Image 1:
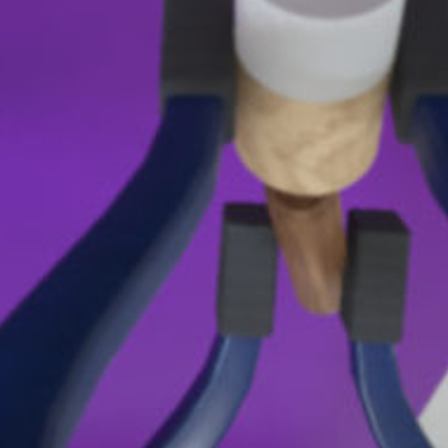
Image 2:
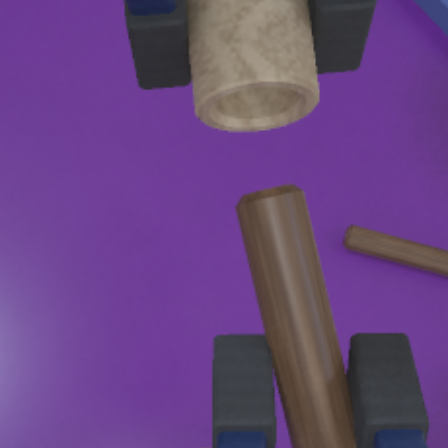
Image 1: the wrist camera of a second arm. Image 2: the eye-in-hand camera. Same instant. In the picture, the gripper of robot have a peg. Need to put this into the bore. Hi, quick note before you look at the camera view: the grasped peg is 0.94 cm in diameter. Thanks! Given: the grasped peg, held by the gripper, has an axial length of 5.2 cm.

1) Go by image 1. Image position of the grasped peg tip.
(300, 183)
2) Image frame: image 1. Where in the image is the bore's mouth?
(305, 134)
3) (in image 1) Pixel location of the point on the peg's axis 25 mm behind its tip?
(312, 241)
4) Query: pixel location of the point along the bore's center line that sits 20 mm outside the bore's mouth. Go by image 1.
(296, 227)
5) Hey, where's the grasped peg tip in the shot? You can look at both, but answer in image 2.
(267, 190)
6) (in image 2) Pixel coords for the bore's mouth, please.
(257, 108)
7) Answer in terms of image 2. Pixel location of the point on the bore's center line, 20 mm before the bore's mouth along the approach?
(273, 251)
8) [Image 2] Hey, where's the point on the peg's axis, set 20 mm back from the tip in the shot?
(301, 335)
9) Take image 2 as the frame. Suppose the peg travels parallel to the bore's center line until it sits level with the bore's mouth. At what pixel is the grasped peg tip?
(258, 110)
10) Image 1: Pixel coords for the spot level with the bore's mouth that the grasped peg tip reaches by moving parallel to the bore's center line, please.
(305, 128)
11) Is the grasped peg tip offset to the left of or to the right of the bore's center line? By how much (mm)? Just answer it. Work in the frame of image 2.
0.1 mm right
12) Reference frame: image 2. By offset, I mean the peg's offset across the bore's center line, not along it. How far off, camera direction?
0.8 mm too far from the camera.
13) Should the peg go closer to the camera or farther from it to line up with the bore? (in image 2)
Closer
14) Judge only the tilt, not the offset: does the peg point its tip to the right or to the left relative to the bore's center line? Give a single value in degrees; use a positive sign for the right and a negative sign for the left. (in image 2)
-7
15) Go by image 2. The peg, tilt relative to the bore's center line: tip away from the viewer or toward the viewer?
toward
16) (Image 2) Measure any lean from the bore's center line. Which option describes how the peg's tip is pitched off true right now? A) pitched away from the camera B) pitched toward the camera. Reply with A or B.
B
